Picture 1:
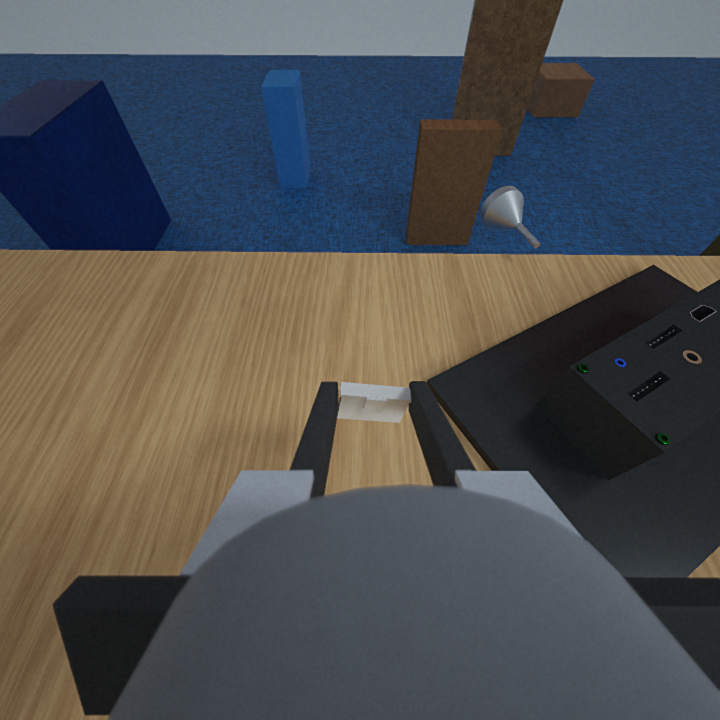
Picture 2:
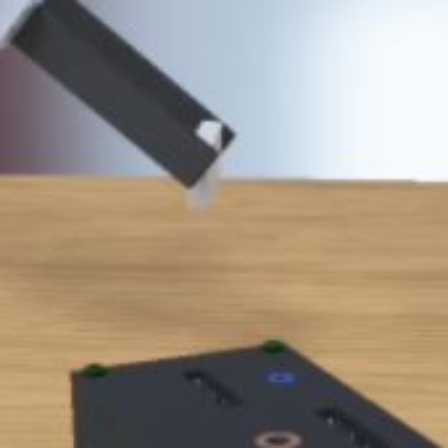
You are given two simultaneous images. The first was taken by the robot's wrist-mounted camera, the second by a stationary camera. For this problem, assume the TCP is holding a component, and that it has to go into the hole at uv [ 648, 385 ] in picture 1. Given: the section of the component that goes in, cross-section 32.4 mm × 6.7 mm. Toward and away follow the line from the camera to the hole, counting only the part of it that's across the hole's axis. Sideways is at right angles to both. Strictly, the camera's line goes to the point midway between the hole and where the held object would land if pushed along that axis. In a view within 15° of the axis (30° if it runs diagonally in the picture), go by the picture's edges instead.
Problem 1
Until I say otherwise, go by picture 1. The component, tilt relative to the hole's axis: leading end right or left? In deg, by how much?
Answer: 3° left
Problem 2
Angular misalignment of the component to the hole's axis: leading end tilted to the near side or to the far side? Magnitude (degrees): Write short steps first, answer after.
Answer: Leading end at (368, 415)
20 mm back along its center line: (375, 393)
If it were straight, that would be at (369, 396)
The difference has a component of 6.1 px to the far side
At about 1.96 px/mm, that's 6.1 / 1.96 = 3.1 mm
Its back end leans asin(3.1 / 20) = 9° that way, so its leading end points to the near side
So: 9° to the near side
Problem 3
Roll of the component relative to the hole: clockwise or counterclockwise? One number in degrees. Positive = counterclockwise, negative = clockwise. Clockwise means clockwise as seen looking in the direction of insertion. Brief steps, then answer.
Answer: Across its leading end, its midline runs from (337, 412) to (399, 417)
Matched to the hole, that would run from (341, 427) to (394, 404)
So it's rolled about 30° clockwise
So: -30
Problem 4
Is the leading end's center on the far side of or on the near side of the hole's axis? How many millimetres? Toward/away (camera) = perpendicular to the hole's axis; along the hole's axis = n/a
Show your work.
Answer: Picture 1: leading end at (368, 415), hole at (648, 385)
Picture 2: leading end at (204, 192), hole at (213, 388)
Let g be the gap along the axis, d the offset away from picture 1's camera, and s the offset to the right in picture 1
s ≈ -103.8 mm
In picture 1 it looks -92.3 mm out along the axis: 0.76 g + 0.63 d + 0.16 s = -92.3
In picture 2 it looks 72.5 mm out along the axis: 0.95 g - 0.25 d - 0.19 s = 72.5
Solving: g = 18.2 mm, d = -142.1 mm
So: 142.1 mm to the near side
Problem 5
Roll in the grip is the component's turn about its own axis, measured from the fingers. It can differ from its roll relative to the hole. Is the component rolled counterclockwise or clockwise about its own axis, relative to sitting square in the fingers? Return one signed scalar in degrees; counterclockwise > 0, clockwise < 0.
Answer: 0
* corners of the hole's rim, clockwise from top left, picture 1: (626, 392), (660, 370), (670, 378), (636, 401)
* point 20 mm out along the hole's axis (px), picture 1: (673, 367)
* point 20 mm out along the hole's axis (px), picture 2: (211, 316)
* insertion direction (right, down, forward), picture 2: [0.01, 0.96, 0.28]
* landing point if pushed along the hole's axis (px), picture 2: (205, 240)
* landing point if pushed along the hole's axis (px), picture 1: (367, 429)
